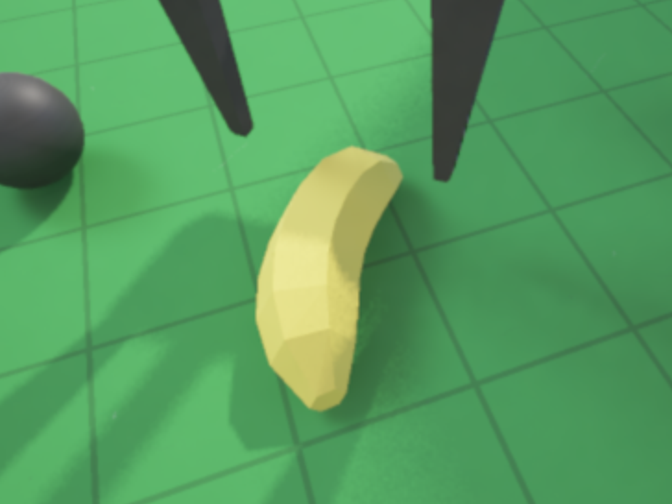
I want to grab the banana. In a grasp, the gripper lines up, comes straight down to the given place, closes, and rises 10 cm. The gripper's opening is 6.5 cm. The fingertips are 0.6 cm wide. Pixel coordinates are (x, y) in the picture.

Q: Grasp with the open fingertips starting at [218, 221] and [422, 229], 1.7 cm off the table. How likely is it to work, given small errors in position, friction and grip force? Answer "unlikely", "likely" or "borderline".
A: borderline
